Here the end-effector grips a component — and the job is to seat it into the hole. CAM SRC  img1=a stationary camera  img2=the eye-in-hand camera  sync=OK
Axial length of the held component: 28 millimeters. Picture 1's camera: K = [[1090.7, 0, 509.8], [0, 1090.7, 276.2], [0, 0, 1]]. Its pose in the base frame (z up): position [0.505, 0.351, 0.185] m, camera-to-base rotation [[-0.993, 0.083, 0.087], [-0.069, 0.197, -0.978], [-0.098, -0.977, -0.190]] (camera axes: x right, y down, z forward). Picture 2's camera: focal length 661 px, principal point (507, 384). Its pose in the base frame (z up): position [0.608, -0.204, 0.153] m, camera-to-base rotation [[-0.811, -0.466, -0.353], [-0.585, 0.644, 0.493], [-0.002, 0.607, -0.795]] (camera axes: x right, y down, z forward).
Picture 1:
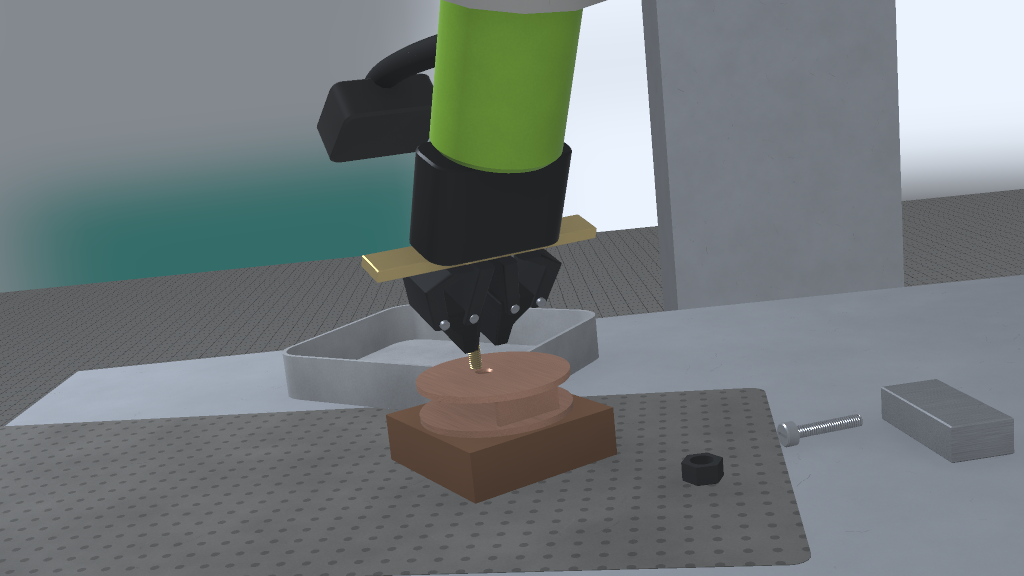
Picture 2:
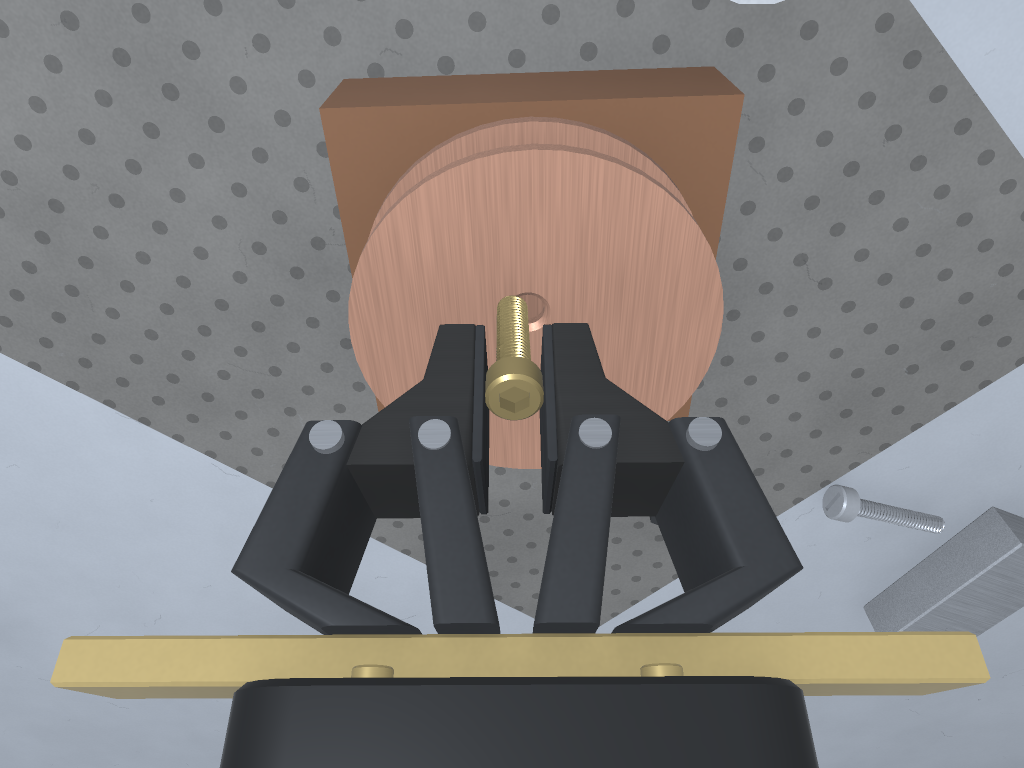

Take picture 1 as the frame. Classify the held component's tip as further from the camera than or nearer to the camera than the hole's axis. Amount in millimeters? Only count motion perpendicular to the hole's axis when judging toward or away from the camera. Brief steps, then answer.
Picture 1: leading end at (476, 367), hole at (484, 371)
Picture 2: leading end at (512, 308), hole at (527, 312)
Let g be the gap along the axis, d the offset away from picture 1's camera, and s the offset to the right in picture 1
s ≈ -3.7 mm
In picture 1 it looks 2.0 mm out along the axis: 0.96 g + 0.27 d = 2.0
In picture 2 it looks -0.9 mm out along the axis: 0.52 g - 0.73 d + 0.45 s = -0.9
Solving: g = 2.0 mm, d = 0.4 mm
Final answer: 0.4 mm further
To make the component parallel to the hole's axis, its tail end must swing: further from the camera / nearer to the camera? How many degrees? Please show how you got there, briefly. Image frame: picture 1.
Leading end at (476, 367)
10 mm back along its center line: (474, 347)
If it were straight, that would be at (473, 347)
The difference has a component of 0.1 px further from the camera
At about 0.52 px/mm, that's 0.1 / 0.52 = 0.2 mm
Its tail end leans asin(0.2 / 10) = 1° that way, so its leading end points nearer to the camera
Final answer: 1° nearer
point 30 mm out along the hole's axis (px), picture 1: (477, 310)
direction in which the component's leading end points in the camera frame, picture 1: [0.09, 0.98, 0.18]
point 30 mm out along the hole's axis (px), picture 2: (531, 410)
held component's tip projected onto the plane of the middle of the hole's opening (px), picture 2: (512, 303)
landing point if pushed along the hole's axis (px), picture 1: (476, 371)
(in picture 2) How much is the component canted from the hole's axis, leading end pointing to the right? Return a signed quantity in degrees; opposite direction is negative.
-1
